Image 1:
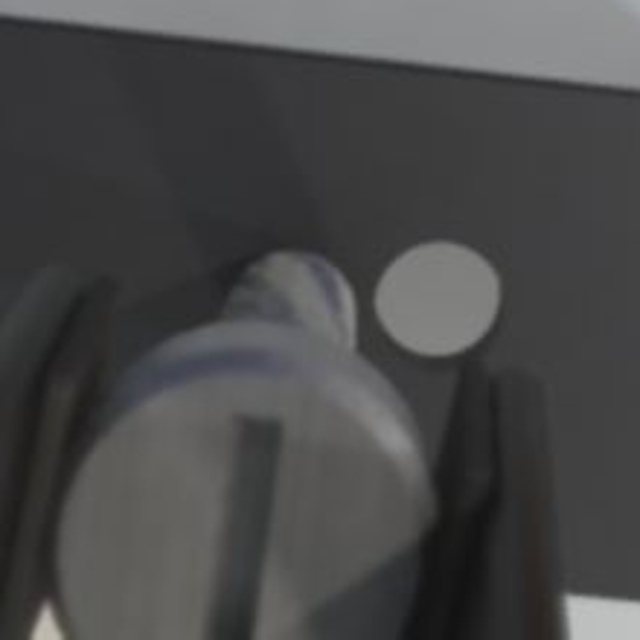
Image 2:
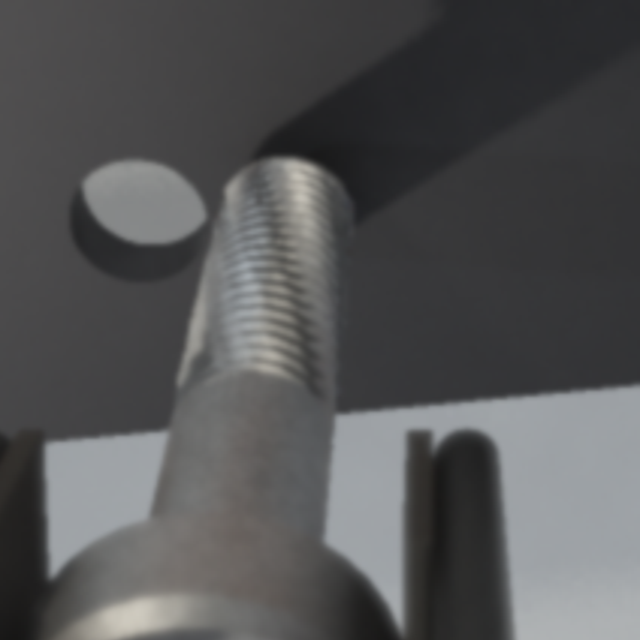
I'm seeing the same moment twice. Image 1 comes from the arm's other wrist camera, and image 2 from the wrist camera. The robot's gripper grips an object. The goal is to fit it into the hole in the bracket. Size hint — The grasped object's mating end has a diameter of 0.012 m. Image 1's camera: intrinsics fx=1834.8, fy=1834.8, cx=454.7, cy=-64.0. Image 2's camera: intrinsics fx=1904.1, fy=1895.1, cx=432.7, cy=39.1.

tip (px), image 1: (291, 311)
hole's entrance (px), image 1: (439, 307)
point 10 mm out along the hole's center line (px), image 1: (443, 330)
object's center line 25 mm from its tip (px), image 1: (277, 375)
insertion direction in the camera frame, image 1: [-0.05, 0.00, 1.00]
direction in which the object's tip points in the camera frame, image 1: [-0.05, 0.00, 1.00]
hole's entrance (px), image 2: (137, 222)
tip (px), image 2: (286, 214)
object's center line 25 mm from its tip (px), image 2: (262, 365)
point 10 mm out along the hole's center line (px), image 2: (121, 276)
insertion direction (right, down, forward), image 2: [0.00, -0.38, 0.93]
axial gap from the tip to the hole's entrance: 3.7 mm
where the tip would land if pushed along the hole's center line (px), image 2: (289, 195)
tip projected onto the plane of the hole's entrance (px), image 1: (293, 304)
